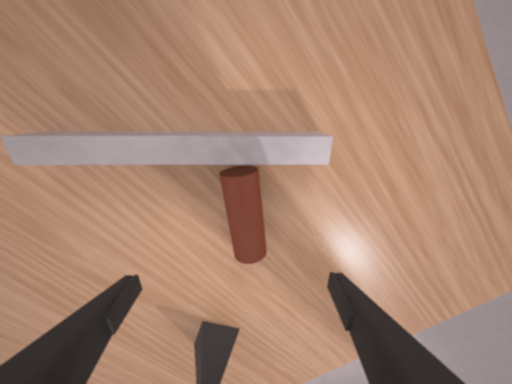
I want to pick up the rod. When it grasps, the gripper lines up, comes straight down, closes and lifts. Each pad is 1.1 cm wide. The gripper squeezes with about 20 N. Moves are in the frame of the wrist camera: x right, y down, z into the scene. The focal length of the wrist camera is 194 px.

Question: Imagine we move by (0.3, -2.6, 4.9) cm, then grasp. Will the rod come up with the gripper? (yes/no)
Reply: no
